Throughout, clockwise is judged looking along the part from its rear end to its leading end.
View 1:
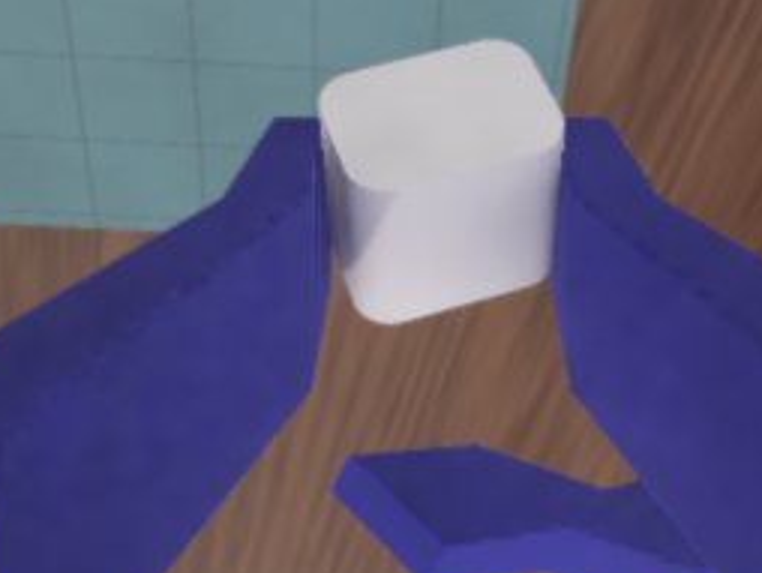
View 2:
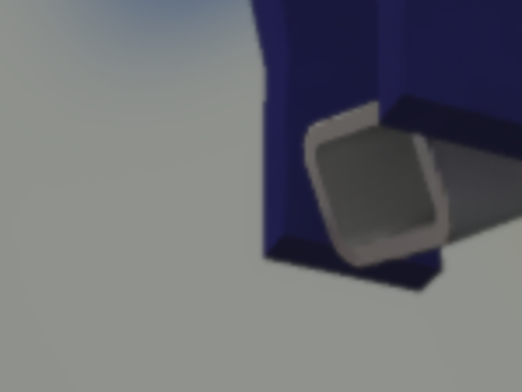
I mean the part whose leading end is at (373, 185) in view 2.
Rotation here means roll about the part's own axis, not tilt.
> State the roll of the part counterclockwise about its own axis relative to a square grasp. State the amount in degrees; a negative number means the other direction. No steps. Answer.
19.2
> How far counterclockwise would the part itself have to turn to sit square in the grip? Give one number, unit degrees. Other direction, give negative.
-19.2
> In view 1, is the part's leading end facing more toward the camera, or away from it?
away
